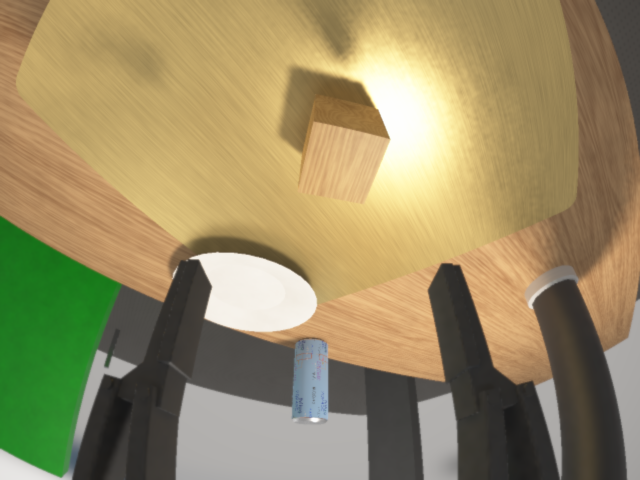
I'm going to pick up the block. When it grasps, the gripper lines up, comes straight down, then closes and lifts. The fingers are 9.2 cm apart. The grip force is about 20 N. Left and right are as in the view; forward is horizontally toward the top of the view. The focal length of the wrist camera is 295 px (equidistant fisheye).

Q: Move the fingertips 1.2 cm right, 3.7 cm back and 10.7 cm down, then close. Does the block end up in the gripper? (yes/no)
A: no
